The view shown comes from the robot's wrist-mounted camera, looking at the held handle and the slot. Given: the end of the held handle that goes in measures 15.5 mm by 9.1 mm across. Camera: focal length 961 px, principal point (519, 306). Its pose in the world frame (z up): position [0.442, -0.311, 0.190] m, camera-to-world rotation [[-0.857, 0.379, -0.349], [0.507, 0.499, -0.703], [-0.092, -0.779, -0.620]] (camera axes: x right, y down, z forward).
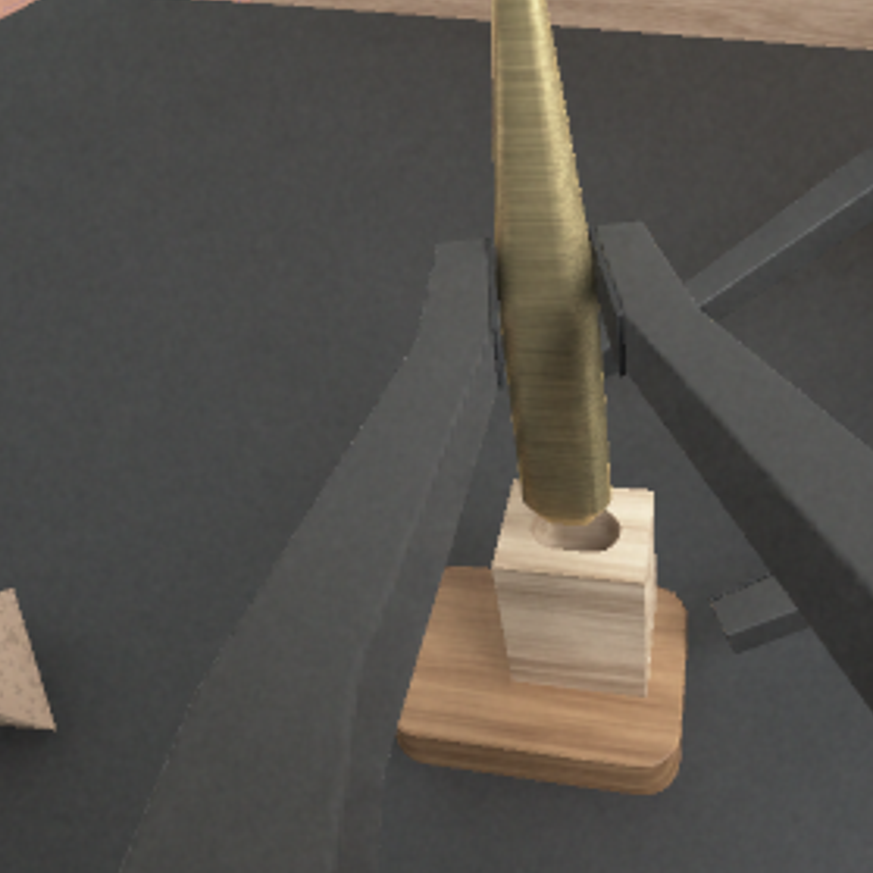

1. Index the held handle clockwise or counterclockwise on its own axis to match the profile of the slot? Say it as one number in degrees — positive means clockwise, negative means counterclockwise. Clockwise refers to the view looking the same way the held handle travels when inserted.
-3
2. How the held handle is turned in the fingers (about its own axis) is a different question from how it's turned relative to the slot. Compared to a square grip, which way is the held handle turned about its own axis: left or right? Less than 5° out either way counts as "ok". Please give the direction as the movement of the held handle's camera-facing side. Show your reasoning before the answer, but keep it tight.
Across its leading end, its midline runs from (542, 512) to (594, 516)
Square in the fingers, that would run from (542, 517) to (594, 511)
So it's rolled about 18° left
So: left
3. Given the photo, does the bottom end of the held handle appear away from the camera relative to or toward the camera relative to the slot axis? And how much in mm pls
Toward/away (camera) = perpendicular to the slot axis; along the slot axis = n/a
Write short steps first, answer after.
Leading end at (568, 514), slot at (575, 528)
Gap along the axis ≈ 9.0 mm
Pushed straight in, it lands at (571, 547)
Its miss has a component of 18.5 px toward the camera
Scale that way ≈ 4.5 px/mm
Offset = 18.5 / 4.5 = 4.1 mm
So: toward, 4.1 mm
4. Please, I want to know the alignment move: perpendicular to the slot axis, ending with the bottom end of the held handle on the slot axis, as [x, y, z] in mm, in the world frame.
[-2.9, -3.1, 0.0]
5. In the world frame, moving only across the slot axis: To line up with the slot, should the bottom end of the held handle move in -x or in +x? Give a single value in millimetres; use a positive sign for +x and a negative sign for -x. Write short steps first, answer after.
Move right ≈ 1.0 mm, along [-0.88, 0.48, 0.00]
Move away from the camera ≈ 4.1 mm, along [-0.48, -0.88, 0.00]
x: 1.0 × -0.88 + 4.1 × -0.48 = -2.8 mm
So: -2.8
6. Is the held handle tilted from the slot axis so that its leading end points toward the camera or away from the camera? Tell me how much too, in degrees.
toward, 10°
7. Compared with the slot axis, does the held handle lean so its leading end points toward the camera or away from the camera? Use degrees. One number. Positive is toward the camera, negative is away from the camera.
10
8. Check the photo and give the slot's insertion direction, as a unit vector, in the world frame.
[0.00, 0.00, -1.00]
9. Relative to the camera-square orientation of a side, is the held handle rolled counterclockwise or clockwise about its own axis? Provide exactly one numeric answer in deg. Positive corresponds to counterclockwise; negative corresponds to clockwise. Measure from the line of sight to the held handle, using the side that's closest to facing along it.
-16
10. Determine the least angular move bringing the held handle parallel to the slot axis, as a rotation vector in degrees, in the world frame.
[-9, 5, 0]
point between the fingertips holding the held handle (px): (542, 259)
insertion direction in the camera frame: [0.09, 0.78, 0.62]
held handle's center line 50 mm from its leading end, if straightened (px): (546, 284)
